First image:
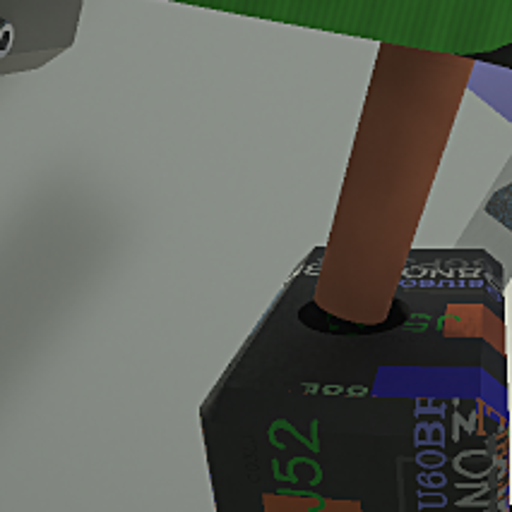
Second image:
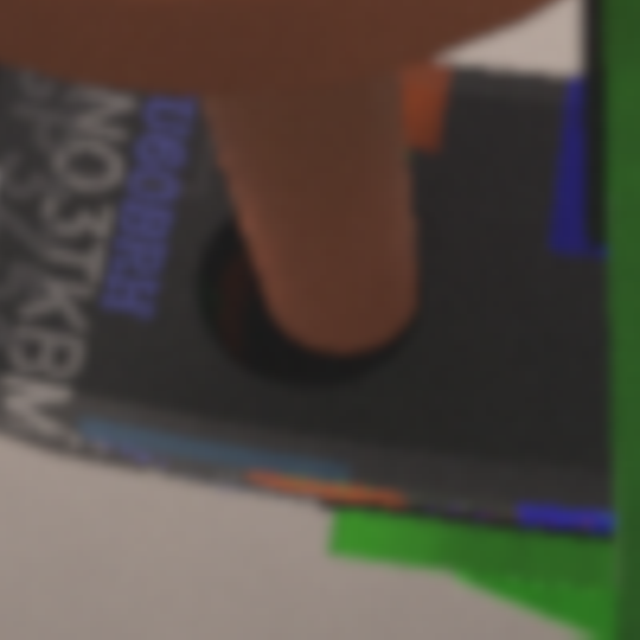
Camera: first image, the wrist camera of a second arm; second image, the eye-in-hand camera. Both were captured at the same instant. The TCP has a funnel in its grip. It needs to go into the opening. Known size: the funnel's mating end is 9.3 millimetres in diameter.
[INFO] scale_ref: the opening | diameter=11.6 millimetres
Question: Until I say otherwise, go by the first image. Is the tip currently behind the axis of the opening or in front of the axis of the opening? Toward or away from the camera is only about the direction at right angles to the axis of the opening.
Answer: in front

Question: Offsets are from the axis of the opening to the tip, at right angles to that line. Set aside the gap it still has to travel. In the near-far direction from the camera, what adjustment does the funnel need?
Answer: Move it farther from the camera.

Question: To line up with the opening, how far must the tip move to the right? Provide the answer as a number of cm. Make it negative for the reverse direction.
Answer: 0.0

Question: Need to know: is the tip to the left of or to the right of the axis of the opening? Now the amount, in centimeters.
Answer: 0.0 cm

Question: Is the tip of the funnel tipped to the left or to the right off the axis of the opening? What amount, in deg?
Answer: 18° left

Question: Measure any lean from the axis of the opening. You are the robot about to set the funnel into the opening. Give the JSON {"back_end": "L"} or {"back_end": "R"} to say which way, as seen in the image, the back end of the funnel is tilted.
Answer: {"back_end": "R"}
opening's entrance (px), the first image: (354, 312)
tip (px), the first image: (350, 306)
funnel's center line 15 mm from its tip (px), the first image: (392, 166)
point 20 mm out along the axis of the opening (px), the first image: (346, 120)
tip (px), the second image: (342, 292)
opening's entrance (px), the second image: (307, 289)
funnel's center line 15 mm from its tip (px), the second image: (316, 163)
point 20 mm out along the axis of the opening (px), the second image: (267, 230)
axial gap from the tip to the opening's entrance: 0.1 cm
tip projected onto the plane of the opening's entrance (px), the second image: (345, 295)
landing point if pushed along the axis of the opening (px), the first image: (351, 319)

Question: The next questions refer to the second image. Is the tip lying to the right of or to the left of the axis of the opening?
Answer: right
